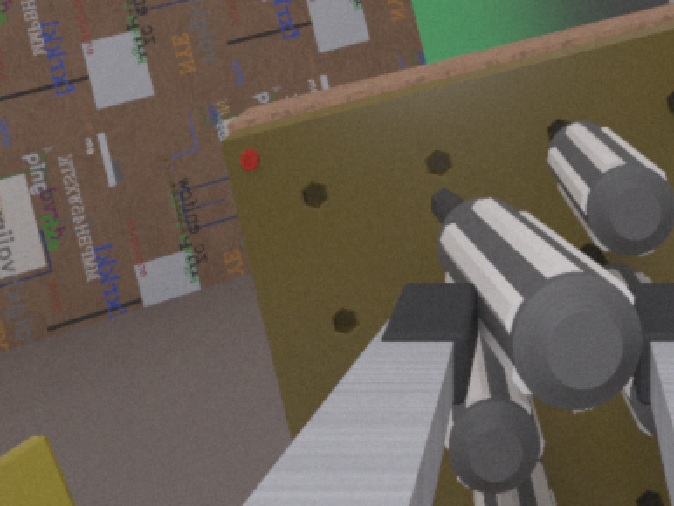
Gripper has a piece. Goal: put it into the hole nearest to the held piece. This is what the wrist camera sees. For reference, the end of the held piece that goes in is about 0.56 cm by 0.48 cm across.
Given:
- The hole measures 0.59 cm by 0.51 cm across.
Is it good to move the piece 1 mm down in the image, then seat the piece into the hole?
Not yet. Tilt the piece's tail end 6 degrees left, pivoting on its leading end. Roll it 13 degrees counterclockwise, as seen from its tail end. Then make that move, and push it straight in.

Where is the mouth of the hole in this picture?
(439, 164)

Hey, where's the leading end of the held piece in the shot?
(443, 202)

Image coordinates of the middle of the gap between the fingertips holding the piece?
(551, 312)

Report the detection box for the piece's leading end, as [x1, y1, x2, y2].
[430, 188, 456, 217]

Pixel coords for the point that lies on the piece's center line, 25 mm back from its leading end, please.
(463, 223)

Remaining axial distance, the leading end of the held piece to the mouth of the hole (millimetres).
Unclear from nearly end-on: about 33 to 64 mm. A look from the side would help.

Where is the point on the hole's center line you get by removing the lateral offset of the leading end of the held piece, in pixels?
(443, 208)

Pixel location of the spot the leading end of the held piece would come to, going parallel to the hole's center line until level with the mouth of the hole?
(438, 159)
